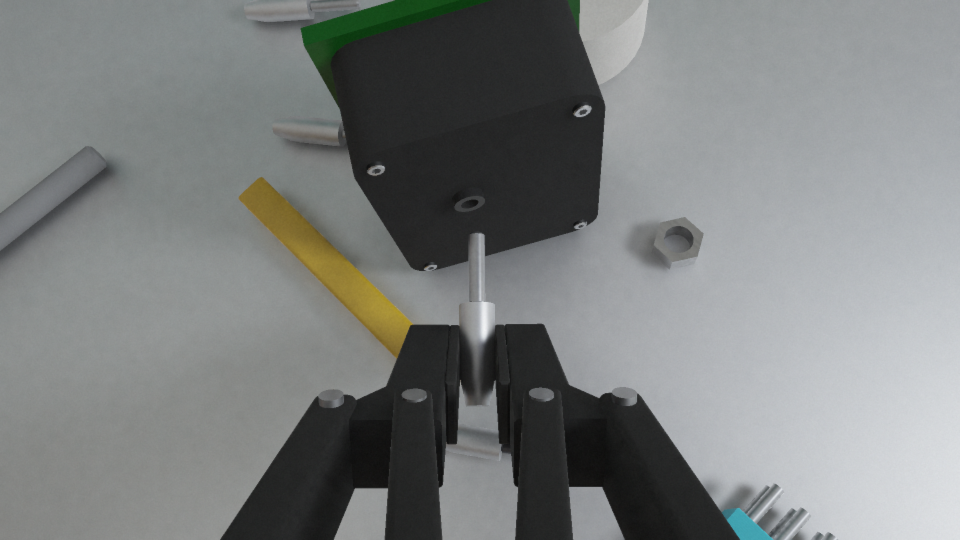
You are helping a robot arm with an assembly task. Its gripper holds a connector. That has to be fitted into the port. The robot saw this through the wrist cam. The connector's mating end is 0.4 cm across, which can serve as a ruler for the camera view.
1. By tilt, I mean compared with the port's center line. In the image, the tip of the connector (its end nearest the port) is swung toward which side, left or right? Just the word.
right
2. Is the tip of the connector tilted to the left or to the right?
The tip is tilted to the right.
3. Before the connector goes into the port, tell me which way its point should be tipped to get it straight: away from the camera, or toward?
Away
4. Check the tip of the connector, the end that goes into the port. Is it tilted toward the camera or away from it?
Toward the camera
